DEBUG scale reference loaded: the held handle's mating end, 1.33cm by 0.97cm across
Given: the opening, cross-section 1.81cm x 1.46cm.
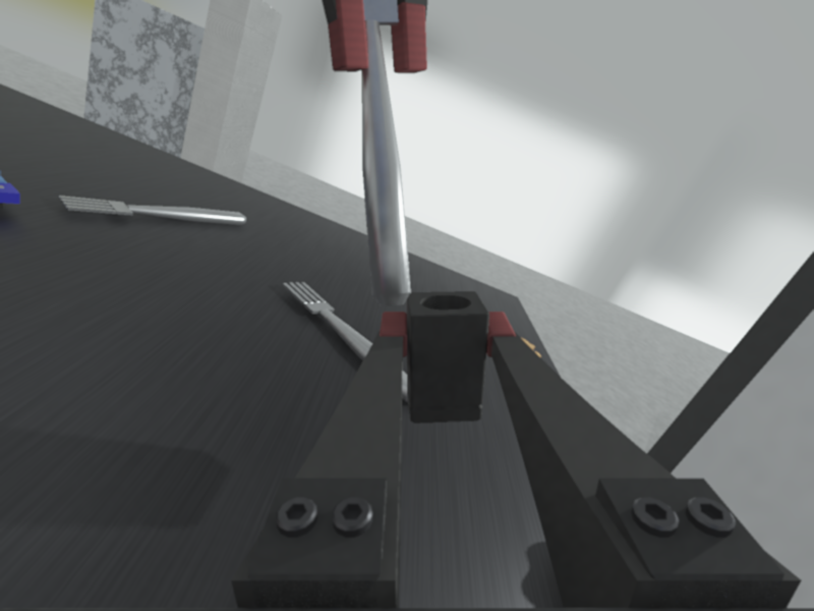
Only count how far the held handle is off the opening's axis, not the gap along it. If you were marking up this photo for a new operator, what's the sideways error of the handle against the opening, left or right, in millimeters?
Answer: Left, 18.8 mm
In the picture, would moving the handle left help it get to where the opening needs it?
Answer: No
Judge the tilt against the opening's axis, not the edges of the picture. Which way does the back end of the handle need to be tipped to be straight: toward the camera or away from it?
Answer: The back end needs to be tipped toward the camera.
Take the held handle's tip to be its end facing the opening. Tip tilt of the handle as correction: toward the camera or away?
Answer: As correction, the tip should be tilted 17.3° away from the camera.
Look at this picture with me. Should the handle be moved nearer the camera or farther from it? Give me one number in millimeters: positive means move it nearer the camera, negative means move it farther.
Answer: -6.1 mm
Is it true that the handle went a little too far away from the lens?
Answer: No
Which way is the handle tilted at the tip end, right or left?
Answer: Right
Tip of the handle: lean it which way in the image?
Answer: Left
